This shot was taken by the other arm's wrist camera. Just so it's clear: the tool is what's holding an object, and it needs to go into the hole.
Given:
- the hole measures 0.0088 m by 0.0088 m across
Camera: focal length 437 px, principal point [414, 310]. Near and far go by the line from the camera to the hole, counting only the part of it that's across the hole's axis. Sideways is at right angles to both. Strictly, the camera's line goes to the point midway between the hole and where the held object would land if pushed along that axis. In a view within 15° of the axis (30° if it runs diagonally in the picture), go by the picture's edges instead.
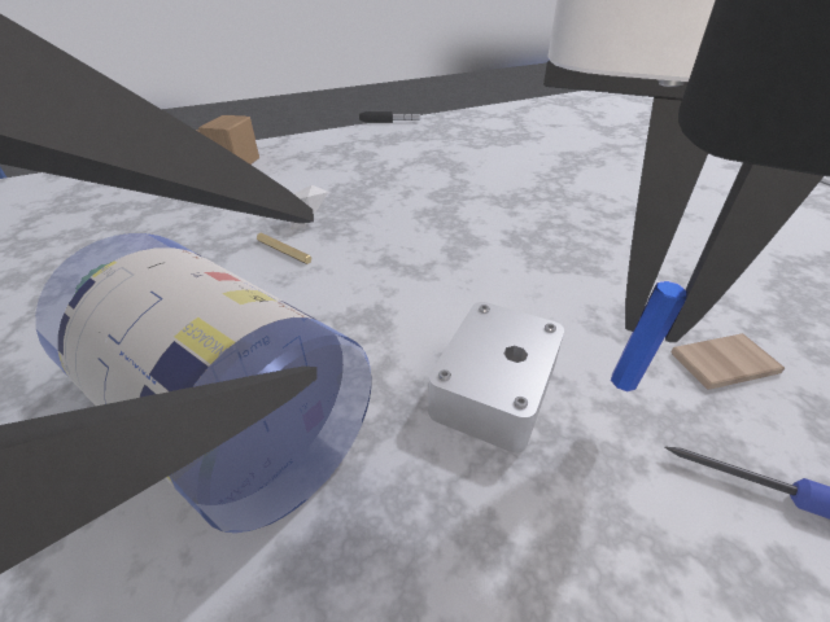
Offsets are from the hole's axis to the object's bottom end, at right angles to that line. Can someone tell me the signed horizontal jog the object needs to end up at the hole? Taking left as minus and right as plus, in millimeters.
-38 mm
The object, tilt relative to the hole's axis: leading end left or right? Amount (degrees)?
Left, 3 deg
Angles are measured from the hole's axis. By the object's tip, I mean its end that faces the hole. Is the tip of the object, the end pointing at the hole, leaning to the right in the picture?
No
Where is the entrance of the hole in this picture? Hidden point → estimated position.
[515, 354]
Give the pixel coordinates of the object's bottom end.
[623, 382]
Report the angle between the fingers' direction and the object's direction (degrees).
3 deg
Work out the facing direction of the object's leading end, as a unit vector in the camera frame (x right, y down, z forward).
[-0.04, 0.77, 0.64]
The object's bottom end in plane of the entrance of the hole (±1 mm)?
Yes
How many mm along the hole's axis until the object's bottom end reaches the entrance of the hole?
0 mm
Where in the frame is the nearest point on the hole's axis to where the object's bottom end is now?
[515, 353]
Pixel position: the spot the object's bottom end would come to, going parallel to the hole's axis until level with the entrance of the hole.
[622, 383]
